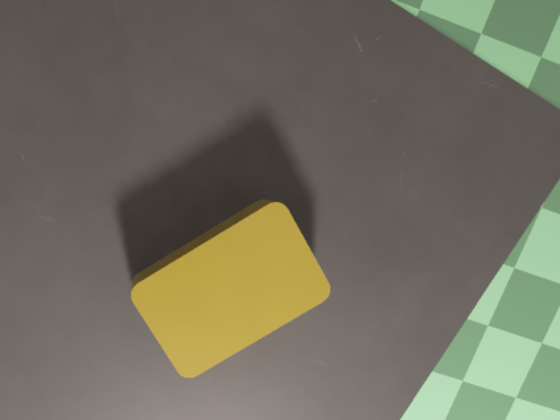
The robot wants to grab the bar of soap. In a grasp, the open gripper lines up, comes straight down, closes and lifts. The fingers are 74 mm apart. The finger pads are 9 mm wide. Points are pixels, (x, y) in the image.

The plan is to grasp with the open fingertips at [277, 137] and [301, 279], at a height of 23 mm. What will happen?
A finger hits the bar of soap on the way in.
